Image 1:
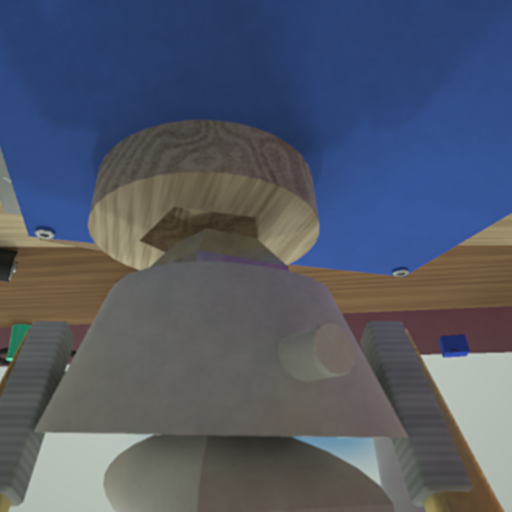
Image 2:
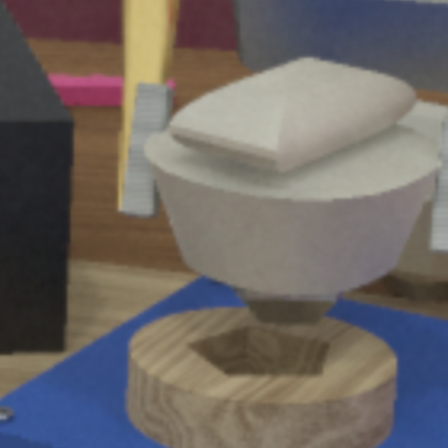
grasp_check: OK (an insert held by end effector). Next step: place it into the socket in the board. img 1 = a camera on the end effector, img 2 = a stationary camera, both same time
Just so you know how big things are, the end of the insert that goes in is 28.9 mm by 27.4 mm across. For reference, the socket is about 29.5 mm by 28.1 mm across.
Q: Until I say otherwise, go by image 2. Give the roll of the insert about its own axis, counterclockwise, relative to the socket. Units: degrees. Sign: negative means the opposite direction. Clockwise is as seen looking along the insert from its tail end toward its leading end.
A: -10

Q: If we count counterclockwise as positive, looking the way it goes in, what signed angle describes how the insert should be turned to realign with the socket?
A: 10°

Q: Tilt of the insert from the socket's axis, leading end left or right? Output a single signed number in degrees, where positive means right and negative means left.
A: 1

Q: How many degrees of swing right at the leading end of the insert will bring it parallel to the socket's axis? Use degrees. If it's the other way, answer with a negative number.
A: -1

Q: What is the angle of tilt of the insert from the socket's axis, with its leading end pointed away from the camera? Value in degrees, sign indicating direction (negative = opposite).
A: 2

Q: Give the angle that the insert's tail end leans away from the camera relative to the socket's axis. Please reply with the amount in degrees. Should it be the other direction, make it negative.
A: -2

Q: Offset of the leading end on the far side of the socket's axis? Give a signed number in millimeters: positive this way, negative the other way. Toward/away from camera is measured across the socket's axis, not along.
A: 8

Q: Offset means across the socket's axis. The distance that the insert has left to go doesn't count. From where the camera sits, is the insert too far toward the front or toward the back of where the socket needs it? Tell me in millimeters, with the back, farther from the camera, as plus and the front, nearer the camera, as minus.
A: +8 mm

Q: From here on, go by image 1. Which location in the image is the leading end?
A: (217, 247)

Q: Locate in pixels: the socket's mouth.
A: (204, 238)

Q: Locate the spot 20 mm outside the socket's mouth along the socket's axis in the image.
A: (202, 325)

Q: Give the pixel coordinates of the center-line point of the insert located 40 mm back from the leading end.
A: (213, 482)

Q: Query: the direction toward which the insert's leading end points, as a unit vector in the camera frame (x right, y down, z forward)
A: [0.01, -0.86, 0.51]

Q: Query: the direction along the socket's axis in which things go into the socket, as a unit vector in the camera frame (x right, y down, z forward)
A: [0.00, -0.84, 0.55]

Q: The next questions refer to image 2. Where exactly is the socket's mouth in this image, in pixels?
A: (262, 352)

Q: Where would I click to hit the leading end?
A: (287, 310)

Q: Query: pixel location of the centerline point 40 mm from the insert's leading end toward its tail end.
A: (295, 118)

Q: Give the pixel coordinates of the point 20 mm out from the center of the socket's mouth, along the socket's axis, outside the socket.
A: (268, 255)

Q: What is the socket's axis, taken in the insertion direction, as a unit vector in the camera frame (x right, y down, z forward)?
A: [-0.05, 0.98, 0.19]

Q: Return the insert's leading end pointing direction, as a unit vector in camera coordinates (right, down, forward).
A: [-0.03, 0.97, 0.22]

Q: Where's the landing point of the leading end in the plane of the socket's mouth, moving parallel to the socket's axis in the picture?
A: (285, 340)

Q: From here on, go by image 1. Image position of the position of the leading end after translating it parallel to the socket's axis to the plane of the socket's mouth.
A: (217, 221)
